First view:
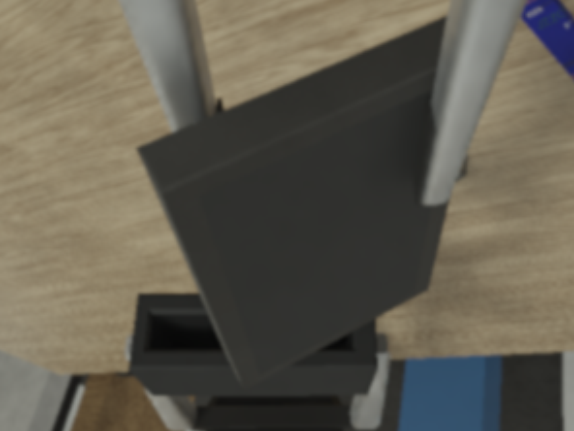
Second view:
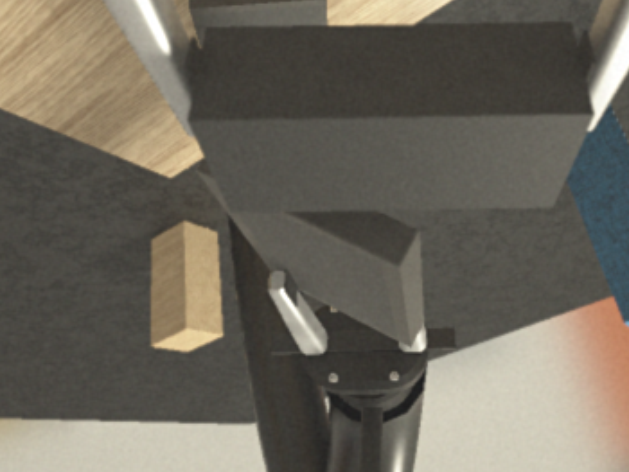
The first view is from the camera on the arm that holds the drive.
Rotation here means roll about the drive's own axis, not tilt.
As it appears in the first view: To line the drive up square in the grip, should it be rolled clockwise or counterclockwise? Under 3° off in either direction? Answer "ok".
clockwise
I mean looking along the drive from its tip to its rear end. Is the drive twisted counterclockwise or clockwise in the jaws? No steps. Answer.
clockwise
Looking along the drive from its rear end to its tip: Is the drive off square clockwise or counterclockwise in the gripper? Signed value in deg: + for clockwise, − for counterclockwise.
-29
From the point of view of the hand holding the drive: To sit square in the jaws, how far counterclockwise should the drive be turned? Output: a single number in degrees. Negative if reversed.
-29
